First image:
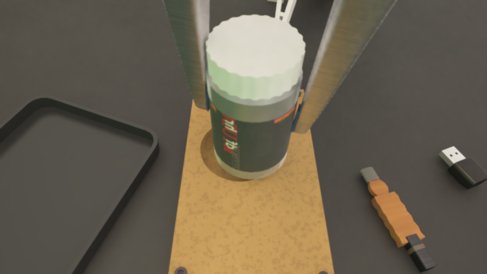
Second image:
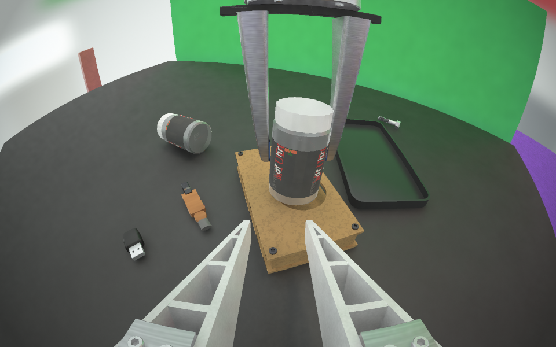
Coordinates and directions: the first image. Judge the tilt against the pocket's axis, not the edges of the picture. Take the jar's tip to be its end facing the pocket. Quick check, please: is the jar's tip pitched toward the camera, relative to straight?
No
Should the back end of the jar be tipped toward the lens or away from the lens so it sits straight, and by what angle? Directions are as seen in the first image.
Away from the lens, 2.9°
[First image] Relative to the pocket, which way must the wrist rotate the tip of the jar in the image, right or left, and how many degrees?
Left, 4.5 degrees
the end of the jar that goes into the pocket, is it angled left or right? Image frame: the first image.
right
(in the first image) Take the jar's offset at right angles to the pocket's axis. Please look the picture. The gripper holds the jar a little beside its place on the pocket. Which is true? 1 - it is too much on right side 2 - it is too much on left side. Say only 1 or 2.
1
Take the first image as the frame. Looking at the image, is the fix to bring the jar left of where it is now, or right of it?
The fix is to bring it left.
